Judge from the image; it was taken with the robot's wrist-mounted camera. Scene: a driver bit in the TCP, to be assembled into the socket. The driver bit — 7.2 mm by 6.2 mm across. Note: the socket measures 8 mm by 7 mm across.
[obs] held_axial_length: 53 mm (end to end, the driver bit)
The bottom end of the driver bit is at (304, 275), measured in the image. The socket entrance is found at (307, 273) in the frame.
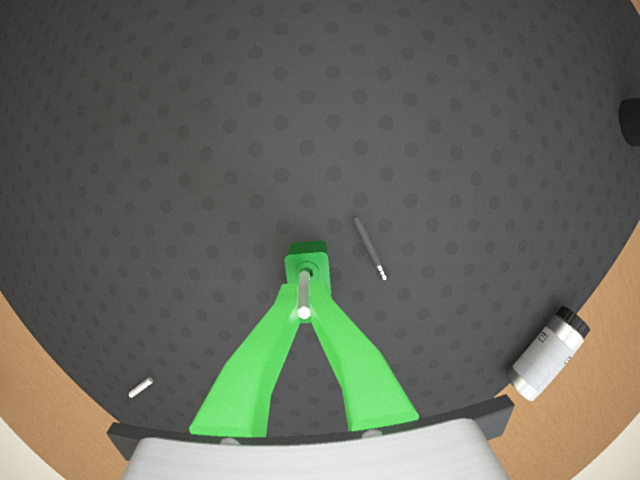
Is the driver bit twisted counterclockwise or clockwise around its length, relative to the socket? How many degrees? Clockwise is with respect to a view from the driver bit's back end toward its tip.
0°
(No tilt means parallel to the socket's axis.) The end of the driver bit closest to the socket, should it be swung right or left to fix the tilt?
It should be swung right.
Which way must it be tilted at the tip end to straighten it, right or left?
right
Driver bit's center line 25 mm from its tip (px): (304, 290)
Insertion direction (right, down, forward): [0.00, -0.24, 0.97]
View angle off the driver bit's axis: 21°
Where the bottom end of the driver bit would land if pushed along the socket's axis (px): (304, 273)
